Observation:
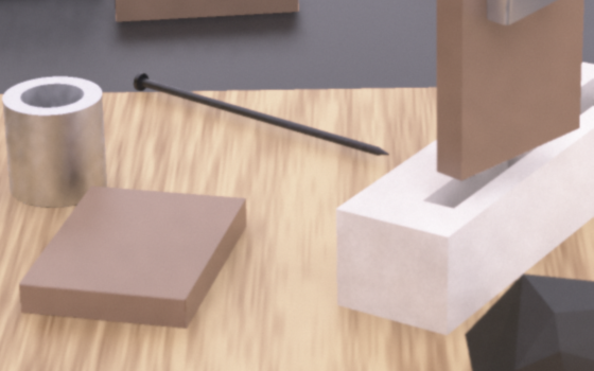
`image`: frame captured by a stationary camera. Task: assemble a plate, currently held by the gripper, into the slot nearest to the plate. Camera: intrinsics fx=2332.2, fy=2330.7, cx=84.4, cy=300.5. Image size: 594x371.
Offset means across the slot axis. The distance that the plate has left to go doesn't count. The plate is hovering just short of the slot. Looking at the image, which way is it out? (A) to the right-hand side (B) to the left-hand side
A

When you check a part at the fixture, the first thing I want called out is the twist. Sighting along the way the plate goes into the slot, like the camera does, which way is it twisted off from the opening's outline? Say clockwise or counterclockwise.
clockwise

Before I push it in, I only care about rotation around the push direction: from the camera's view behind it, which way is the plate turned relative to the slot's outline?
Clockwise

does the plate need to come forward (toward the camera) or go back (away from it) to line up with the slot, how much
back, 2.8 mm
